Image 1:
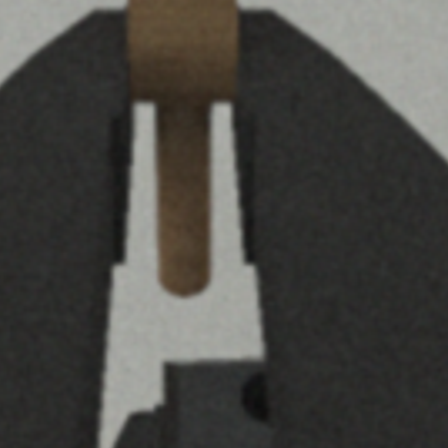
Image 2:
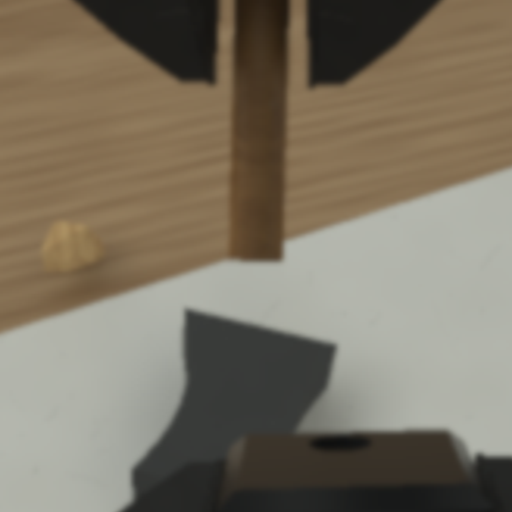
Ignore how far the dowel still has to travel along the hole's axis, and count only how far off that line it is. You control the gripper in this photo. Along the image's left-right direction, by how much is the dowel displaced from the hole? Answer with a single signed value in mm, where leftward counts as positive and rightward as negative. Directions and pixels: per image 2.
+10.1 mm
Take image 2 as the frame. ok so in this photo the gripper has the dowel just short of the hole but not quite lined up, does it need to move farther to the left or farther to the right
farther to the right
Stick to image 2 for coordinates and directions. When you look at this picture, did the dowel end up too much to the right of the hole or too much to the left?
left
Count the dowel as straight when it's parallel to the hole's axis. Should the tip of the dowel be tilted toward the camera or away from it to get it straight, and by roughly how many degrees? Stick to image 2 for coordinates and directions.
Away from the camera, 2°
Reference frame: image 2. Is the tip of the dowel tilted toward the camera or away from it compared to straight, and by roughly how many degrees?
Toward the camera, 2°
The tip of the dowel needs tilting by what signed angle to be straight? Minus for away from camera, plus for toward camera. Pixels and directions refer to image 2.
-2°
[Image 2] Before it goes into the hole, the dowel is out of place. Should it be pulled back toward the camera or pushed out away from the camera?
Pulled back
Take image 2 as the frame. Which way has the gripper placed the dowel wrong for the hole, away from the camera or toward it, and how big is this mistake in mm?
Away from the camera, 2.0 mm.
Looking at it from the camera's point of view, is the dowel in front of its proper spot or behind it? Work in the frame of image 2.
behind
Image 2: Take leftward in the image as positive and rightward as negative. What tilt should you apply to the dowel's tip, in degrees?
-3°
